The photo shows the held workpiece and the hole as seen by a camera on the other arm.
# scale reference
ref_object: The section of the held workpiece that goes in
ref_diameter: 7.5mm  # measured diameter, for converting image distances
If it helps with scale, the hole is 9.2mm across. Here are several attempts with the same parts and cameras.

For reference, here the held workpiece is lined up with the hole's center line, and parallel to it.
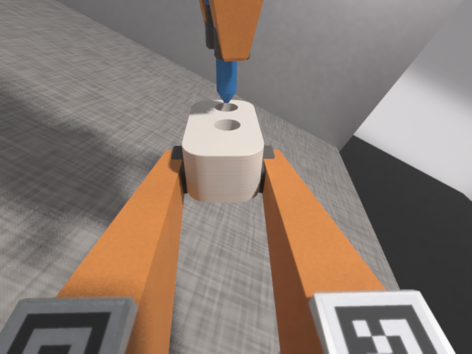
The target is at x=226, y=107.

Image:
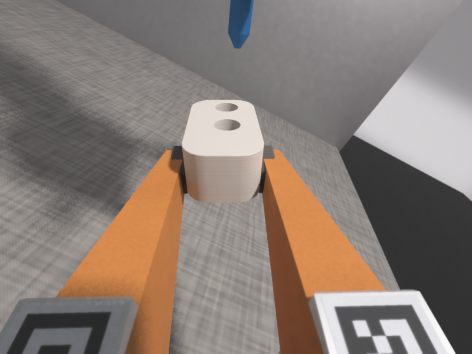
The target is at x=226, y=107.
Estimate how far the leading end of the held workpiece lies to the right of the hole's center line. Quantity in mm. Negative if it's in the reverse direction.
3.7

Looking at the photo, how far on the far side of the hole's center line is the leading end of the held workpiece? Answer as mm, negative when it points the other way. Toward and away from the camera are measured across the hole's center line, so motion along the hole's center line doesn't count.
3.0

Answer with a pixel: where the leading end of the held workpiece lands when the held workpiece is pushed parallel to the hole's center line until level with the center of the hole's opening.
x=235, y=104

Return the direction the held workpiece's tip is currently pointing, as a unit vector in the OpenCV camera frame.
[-0.10, 0.85, 0.52]

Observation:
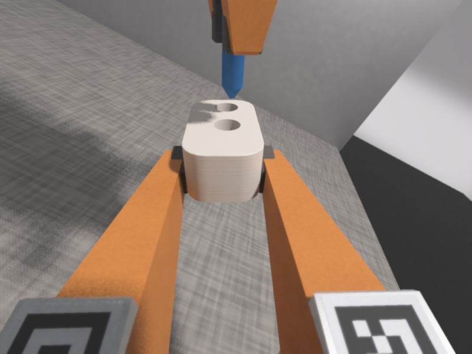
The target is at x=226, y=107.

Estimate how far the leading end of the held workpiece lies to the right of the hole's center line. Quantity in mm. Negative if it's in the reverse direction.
2.0

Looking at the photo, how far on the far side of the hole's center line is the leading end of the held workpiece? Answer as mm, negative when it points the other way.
-4.4

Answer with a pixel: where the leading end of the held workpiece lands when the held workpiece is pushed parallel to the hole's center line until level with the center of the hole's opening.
x=231, y=111

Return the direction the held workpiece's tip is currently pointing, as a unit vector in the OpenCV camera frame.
[-0.03, 0.72, 0.70]

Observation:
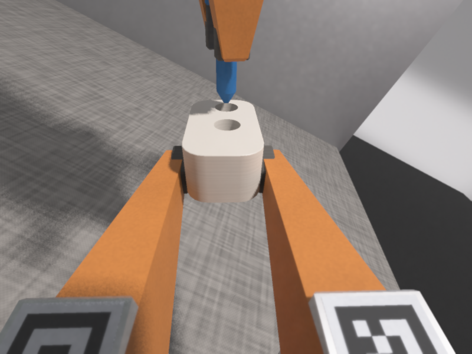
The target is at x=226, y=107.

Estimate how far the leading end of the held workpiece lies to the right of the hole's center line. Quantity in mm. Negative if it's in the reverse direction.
-0.1

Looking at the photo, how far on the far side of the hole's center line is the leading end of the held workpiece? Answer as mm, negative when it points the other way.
0.2

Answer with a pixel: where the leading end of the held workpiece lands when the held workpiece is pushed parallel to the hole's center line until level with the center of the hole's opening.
x=226, y=106

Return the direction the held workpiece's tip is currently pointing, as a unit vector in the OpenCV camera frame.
[-0.02, 0.80, 0.61]

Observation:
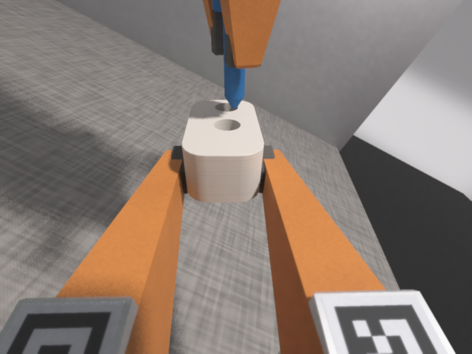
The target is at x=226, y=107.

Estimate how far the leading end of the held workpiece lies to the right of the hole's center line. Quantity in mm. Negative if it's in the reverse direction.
3.1

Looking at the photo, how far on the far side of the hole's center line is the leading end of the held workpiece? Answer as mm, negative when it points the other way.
-1.7

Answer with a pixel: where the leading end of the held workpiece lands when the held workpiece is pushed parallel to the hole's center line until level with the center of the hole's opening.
x=234, y=108

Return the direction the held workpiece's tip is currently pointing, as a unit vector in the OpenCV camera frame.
[0.01, 0.77, 0.63]

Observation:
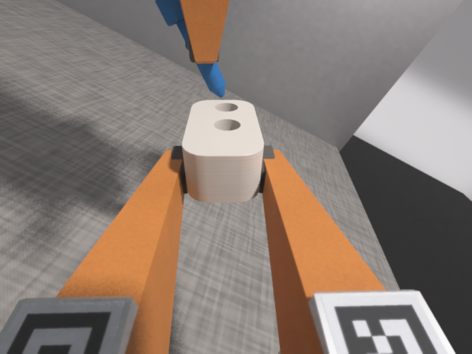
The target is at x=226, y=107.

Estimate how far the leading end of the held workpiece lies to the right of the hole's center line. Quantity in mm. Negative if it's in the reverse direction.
-1.7

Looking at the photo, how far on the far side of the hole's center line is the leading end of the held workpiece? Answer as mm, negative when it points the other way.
10.7

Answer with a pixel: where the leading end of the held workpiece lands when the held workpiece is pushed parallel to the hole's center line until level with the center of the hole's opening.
x=222, y=97

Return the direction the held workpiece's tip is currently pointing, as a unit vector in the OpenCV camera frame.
[0.42, 0.76, 0.50]

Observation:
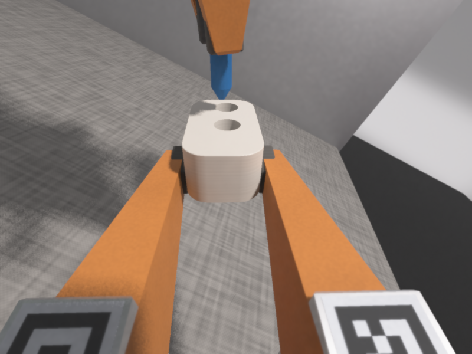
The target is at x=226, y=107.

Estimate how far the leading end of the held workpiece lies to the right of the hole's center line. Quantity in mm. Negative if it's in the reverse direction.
-1.8

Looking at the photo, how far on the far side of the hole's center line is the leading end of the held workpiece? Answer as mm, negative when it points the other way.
-3.3

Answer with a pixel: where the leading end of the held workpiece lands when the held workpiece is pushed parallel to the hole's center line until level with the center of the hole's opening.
x=221, y=110

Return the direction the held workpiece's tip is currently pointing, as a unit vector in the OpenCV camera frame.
[0.00, 0.82, 0.57]

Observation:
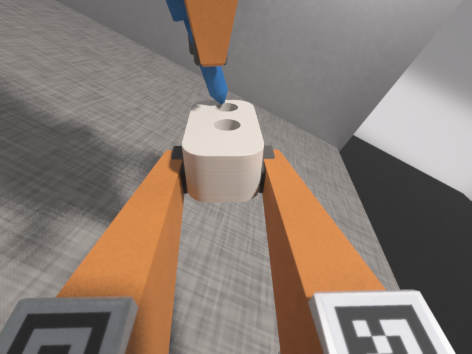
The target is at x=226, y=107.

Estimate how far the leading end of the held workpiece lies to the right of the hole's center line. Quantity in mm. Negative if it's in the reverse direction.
-1.7

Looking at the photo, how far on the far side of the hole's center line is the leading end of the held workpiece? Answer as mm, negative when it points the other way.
3.5

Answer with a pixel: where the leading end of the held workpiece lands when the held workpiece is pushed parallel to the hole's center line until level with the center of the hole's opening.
x=222, y=103

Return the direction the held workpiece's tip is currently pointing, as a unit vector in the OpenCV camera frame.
[0.28, 0.73, 0.62]
